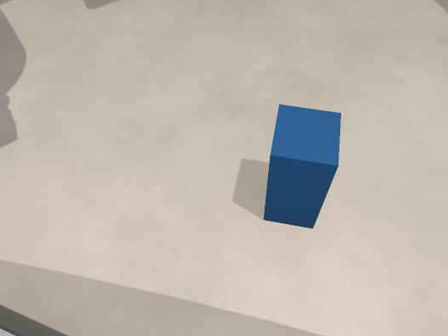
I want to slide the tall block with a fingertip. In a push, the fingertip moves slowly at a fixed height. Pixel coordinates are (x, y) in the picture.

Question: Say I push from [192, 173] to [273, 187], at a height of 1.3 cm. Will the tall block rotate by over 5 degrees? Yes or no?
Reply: No

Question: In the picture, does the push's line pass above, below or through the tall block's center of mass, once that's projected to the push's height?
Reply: Through it

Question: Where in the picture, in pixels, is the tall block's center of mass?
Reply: [297, 172]
